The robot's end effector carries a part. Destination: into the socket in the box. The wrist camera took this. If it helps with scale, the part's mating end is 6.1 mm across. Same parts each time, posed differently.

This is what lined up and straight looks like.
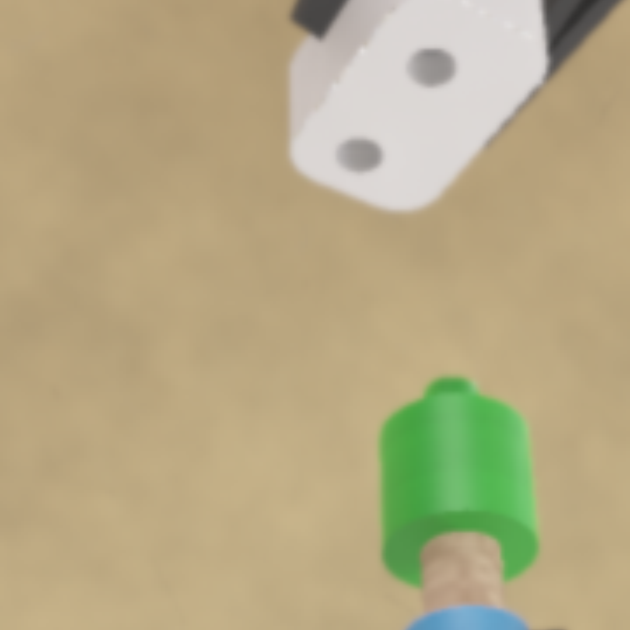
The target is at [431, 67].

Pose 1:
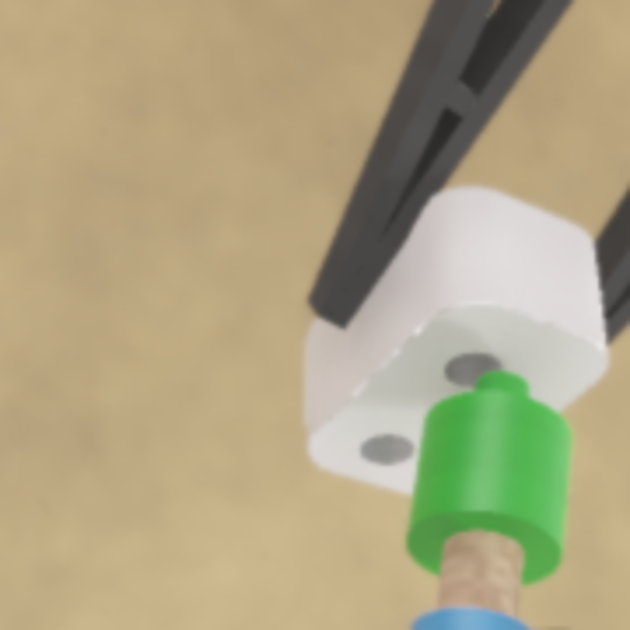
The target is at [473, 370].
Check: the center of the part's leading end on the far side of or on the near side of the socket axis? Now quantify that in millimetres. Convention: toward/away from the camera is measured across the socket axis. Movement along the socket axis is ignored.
0.2 mm to the far side
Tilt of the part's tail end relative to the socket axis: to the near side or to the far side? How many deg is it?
0.2° to the near side
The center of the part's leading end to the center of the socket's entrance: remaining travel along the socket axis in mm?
2.4 mm

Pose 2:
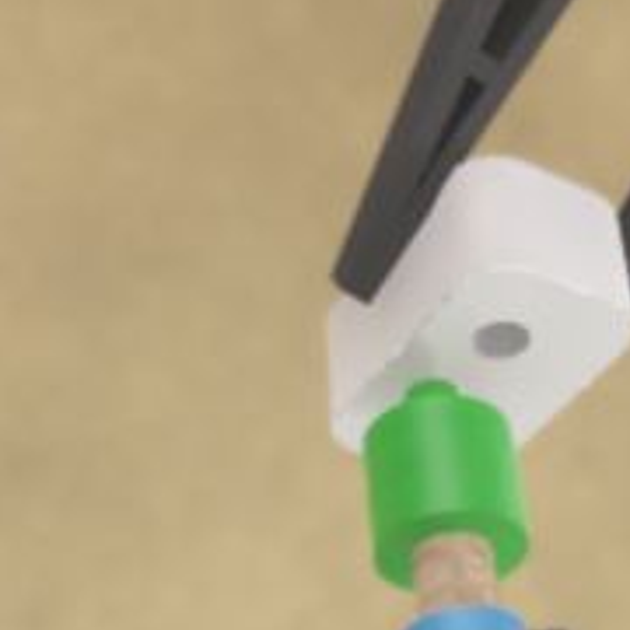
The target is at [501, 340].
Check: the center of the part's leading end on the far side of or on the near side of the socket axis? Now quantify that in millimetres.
4.3 mm to the far side
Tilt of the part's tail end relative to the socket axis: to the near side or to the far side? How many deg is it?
0.0°
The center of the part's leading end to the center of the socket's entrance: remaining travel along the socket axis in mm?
3.0 mm

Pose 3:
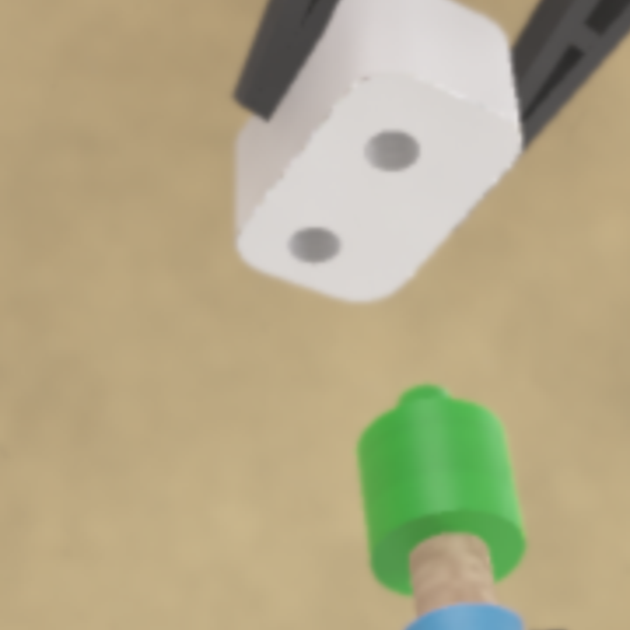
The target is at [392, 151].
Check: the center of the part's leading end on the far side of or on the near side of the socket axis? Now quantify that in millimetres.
10.4 mm to the far side
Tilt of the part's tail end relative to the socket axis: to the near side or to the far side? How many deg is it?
2.4° to the near side
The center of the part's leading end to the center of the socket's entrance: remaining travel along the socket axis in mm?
27.9 mm

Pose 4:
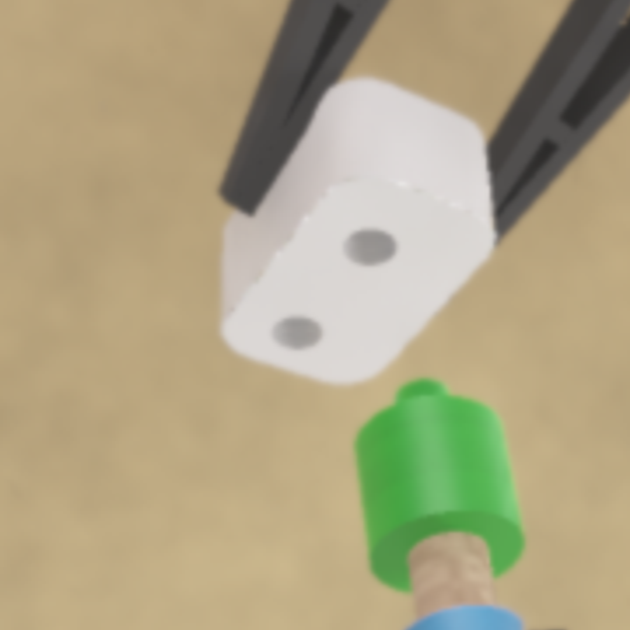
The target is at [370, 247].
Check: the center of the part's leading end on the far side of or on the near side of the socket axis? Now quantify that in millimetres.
2.6 mm to the near side
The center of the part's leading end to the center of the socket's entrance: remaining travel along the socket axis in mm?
24.2 mm

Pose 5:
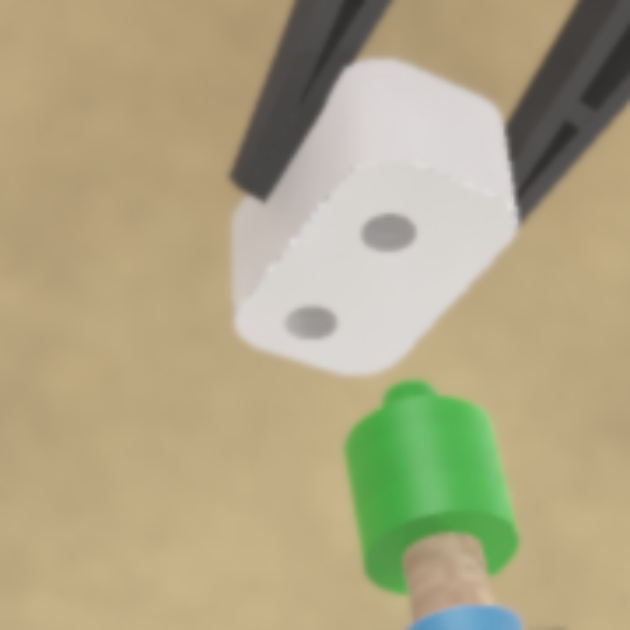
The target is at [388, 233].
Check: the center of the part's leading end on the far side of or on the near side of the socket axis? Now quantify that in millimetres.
3.2 mm to the far side
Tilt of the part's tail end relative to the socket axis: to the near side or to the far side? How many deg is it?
0.1° to the far side
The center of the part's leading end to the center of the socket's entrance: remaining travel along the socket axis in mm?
21.0 mm

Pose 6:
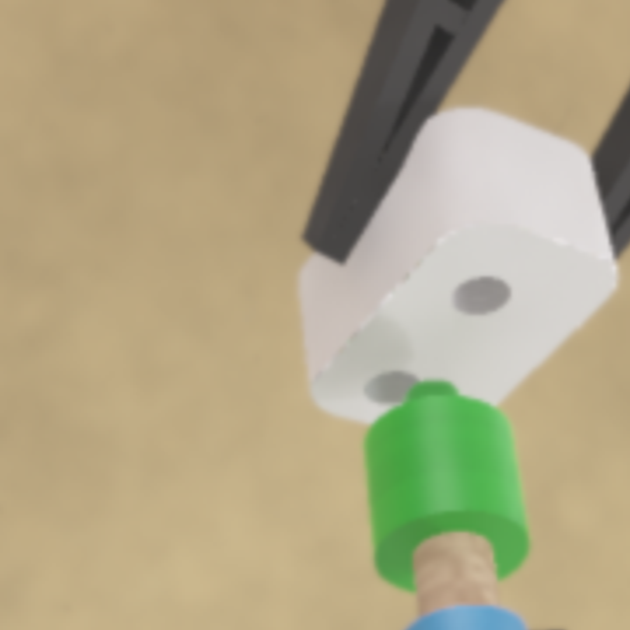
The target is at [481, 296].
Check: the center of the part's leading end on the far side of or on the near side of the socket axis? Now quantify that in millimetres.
9.2 mm to the far side
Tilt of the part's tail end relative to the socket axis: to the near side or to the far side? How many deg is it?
3.0° to the near side
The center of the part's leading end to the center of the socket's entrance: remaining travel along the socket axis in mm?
5.2 mm
